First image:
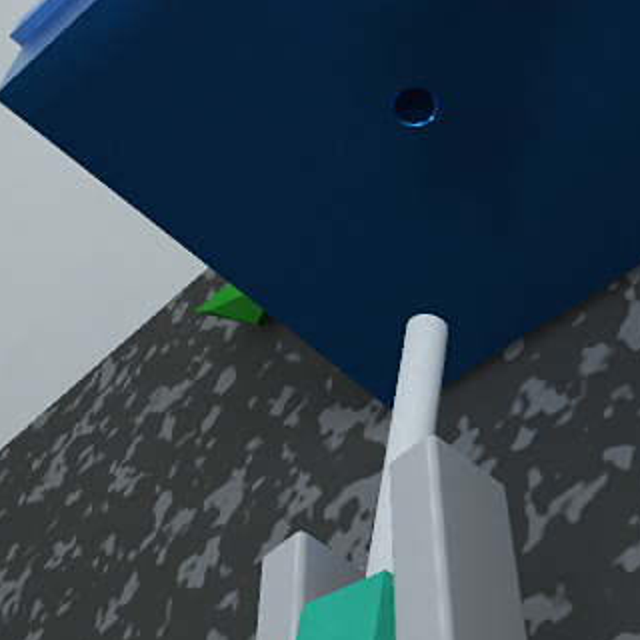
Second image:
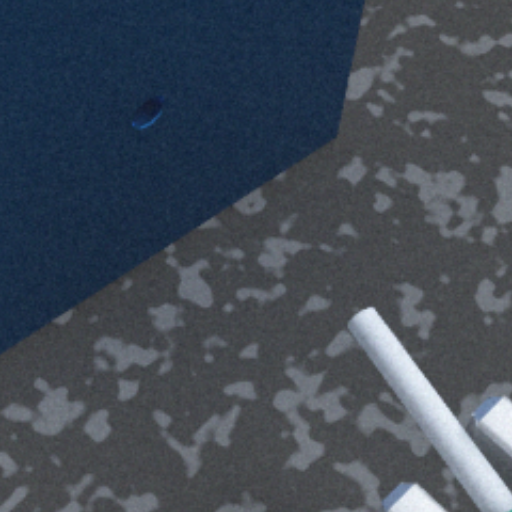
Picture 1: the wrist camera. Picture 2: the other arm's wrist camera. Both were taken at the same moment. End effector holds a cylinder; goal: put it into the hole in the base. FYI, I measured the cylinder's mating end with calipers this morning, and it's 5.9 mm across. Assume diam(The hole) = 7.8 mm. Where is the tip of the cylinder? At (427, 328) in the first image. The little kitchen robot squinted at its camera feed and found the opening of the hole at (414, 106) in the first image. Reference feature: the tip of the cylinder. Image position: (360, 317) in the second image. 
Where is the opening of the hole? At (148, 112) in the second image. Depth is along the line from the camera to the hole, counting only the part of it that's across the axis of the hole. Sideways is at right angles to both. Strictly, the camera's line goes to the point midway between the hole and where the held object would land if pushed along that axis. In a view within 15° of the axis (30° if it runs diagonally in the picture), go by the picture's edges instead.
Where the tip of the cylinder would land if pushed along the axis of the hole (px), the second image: (163, 108)
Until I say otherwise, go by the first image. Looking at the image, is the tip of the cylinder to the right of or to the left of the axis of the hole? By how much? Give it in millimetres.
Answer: 3.5 mm right
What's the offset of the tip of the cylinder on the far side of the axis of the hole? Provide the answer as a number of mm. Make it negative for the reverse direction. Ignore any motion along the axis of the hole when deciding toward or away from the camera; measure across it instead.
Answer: -1.6
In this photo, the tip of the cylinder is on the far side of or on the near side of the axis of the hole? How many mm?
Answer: 1.6 mm to the near side
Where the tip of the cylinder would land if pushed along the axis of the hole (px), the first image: (433, 100)
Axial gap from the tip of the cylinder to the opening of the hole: 60.1 mm
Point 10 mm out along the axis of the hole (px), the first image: (412, 137)
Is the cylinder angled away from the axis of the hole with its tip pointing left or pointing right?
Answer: Right
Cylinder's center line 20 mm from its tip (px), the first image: (410, 445)
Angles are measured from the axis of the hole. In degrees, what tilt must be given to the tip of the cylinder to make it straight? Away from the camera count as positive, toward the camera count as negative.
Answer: +5°
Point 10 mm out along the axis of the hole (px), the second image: (178, 144)
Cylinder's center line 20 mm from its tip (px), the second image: (425, 406)
